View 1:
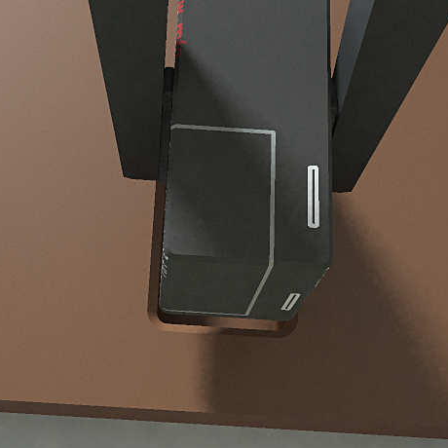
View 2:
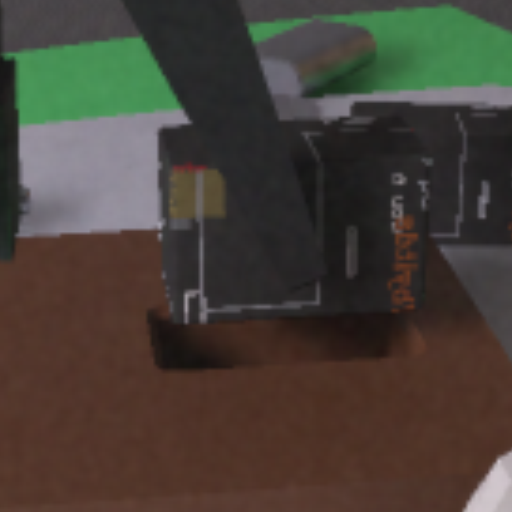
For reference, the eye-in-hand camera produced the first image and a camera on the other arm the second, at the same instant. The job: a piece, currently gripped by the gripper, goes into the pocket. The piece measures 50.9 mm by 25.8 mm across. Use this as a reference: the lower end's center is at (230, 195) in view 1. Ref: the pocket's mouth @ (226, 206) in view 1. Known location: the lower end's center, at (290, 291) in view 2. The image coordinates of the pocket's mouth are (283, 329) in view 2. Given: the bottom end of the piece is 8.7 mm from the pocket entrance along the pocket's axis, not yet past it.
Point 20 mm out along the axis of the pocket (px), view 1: (237, 165)
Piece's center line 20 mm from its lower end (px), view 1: (242, 149)
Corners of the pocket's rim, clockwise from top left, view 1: (170, 94), (290, 102), (288, 329), (156, 320)
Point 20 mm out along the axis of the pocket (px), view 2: (284, 241)
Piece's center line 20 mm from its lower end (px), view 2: (291, 200)
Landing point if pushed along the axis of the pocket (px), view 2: (289, 329)
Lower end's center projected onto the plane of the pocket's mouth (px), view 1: (226, 211)

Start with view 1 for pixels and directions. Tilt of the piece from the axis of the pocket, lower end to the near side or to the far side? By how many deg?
Near side, 0.2°

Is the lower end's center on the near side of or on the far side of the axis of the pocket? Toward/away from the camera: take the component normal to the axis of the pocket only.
Near side

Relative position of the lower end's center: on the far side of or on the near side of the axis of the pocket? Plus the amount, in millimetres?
Near side, 1.3 mm

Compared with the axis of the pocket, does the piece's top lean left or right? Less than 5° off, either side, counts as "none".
none

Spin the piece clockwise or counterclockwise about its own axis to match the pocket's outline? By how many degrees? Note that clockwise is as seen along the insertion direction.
0.0°

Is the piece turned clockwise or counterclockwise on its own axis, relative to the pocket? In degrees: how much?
0.0°

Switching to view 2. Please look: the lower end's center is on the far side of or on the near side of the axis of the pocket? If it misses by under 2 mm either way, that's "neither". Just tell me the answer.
neither

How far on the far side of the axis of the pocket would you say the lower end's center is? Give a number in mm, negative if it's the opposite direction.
0.1
